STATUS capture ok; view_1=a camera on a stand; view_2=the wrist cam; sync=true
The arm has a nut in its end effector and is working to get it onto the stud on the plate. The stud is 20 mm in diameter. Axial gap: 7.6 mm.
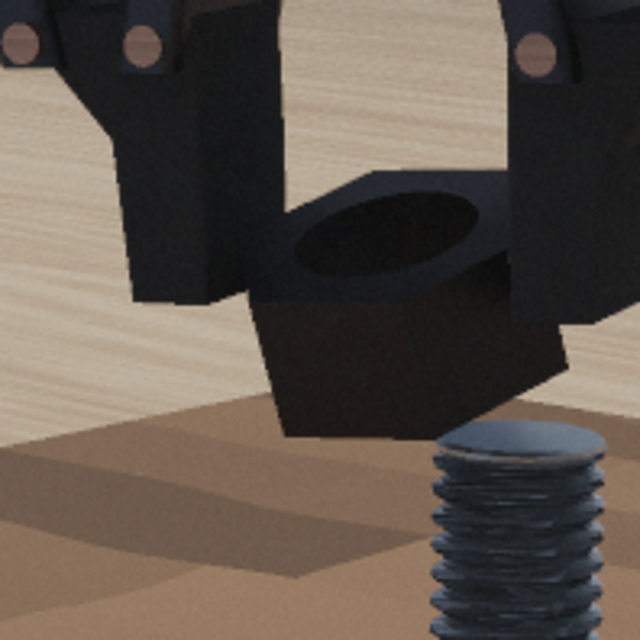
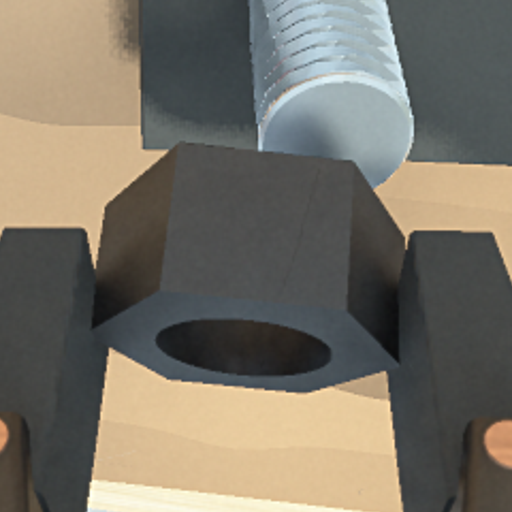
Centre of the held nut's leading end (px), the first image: x=419, y=368
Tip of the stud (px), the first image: x=519, y=435
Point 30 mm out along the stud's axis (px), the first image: x=524, y=170
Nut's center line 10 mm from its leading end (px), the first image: x=400, y=289
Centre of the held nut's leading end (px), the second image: x=256, y=219
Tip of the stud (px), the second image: x=335, y=144
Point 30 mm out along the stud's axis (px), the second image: x=362, y=332
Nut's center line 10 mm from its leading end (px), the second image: x=248, y=294
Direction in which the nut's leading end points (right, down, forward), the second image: [0.09, -0.95, 0.31]
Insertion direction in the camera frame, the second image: [-0.02, -0.79, 0.62]
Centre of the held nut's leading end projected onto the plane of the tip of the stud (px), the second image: x=254, y=178
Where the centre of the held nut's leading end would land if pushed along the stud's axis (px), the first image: x=418, y=435
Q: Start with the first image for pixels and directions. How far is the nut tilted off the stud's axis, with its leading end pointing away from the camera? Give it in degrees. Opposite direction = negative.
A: 16
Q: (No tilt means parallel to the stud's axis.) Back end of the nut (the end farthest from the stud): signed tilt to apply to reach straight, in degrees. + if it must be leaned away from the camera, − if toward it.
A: 16°
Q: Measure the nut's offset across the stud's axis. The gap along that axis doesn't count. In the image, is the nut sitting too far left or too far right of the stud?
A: Left
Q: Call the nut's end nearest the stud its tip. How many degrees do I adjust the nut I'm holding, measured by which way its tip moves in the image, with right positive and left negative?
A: -13°
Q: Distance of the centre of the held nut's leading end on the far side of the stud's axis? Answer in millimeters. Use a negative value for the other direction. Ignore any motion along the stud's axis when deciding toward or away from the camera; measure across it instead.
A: -1.0
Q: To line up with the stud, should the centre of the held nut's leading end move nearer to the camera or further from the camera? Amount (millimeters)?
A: 1.0 mm further
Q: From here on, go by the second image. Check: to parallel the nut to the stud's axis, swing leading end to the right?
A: No
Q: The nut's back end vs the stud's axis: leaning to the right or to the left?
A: Left
